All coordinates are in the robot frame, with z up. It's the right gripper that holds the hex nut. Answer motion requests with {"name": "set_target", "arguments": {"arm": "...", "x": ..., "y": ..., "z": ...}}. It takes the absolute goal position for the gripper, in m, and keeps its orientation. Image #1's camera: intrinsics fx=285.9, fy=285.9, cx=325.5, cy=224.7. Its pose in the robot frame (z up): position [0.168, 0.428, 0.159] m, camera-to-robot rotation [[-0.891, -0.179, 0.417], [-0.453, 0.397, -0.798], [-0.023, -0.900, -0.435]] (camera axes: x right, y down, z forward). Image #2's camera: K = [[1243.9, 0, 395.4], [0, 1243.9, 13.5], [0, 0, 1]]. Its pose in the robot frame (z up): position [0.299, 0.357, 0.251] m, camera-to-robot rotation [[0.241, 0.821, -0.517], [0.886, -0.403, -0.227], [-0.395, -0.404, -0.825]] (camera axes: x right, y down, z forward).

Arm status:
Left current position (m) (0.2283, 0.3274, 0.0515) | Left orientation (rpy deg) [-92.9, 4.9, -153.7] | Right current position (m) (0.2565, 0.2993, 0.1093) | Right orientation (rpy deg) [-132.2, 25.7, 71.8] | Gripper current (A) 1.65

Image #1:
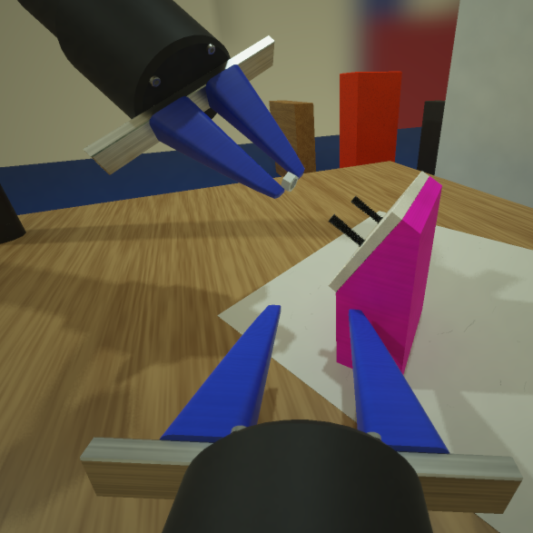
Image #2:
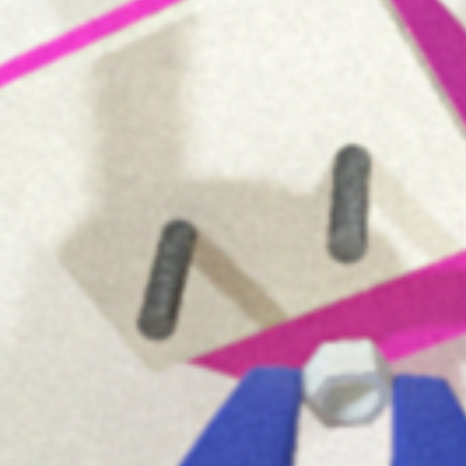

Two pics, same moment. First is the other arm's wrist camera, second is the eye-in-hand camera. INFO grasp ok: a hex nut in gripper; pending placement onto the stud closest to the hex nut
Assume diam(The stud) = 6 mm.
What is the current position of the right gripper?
(0.2565, 0.2993, 0.1093)
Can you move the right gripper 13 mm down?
{"name": "set_target", "arguments": {"arm": "right", "x": 0.2565, "y": 0.2993, "z": 0.0963}}
